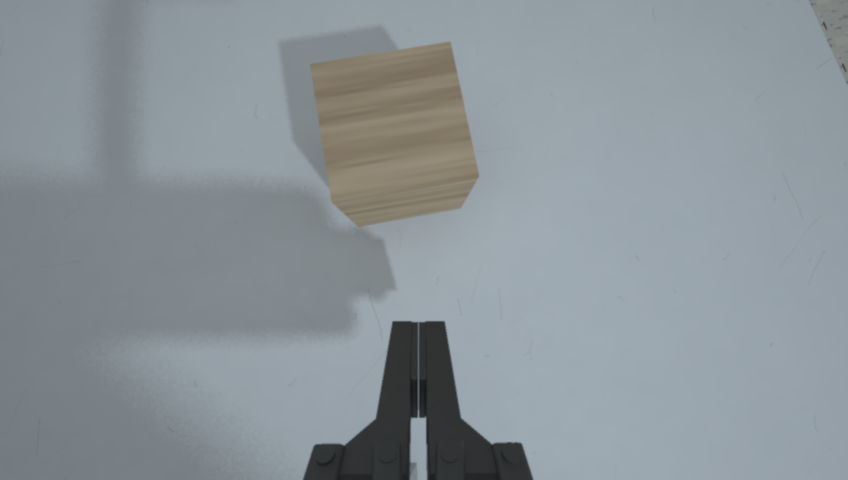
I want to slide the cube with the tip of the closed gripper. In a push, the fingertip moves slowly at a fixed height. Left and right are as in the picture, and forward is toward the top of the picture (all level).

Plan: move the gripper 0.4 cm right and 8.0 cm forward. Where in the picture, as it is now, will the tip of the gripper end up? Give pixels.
(428, 142)

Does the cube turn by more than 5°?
Yes

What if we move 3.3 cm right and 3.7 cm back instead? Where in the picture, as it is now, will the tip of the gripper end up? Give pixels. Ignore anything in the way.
(507, 441)

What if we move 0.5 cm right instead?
(430, 340)
